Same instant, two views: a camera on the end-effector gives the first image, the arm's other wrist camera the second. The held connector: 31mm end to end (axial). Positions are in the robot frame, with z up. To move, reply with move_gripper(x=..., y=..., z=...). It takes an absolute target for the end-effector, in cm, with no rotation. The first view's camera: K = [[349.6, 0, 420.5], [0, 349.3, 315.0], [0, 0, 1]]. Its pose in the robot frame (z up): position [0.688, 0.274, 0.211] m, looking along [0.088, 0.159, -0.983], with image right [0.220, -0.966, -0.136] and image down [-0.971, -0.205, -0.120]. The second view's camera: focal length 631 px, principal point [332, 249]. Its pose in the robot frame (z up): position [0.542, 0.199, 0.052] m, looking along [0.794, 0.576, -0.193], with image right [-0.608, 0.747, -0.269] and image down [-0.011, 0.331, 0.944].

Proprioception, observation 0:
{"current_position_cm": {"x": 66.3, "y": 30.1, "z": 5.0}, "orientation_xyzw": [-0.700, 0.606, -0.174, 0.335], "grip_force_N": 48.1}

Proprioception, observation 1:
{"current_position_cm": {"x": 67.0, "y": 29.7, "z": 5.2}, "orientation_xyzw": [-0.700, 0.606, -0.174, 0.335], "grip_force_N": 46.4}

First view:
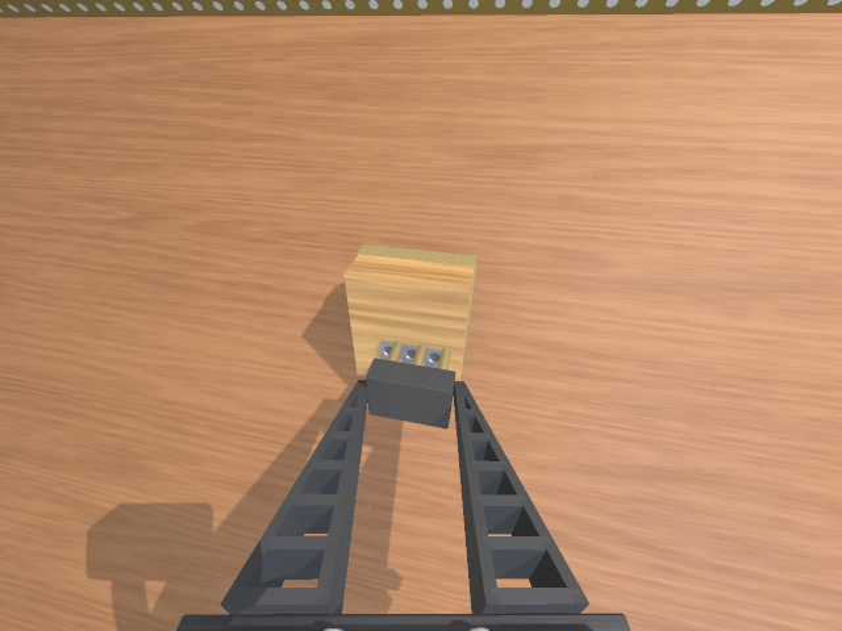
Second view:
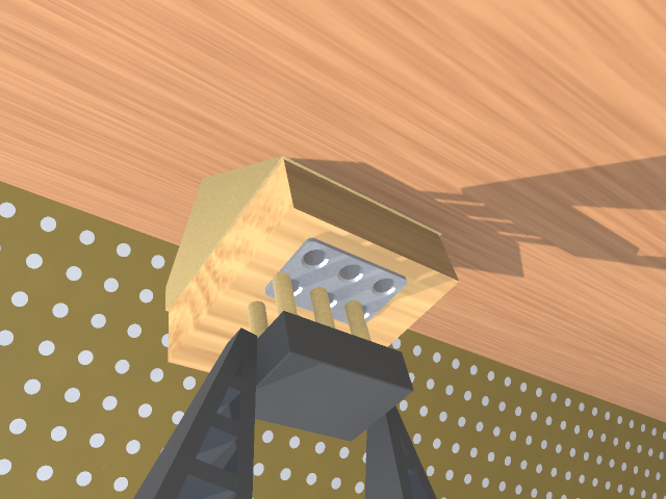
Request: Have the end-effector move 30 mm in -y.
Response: move_gripper(x=67.0, y=26.7, z=5.2)
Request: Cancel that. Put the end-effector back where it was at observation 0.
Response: move_gripper(x=66.3, y=30.1, z=5.0)
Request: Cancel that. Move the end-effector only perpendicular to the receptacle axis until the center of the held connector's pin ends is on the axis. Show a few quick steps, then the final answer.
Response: Now at {"x": 67.0, "y": 29.7, "z": 5.2}
Move by {"x": -0.6, "y": 0.5, "z": -0.5}
x: 67.0 - 0.6 = 66.4
y: 29.7 + 0.5 = 30.2
z: 5.2 - 0.5 = 4.7
Final answer: move_gripper(x=66.4, y=30.2, z=4.7)
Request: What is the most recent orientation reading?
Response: [-0.700, 0.606, -0.174, 0.335]
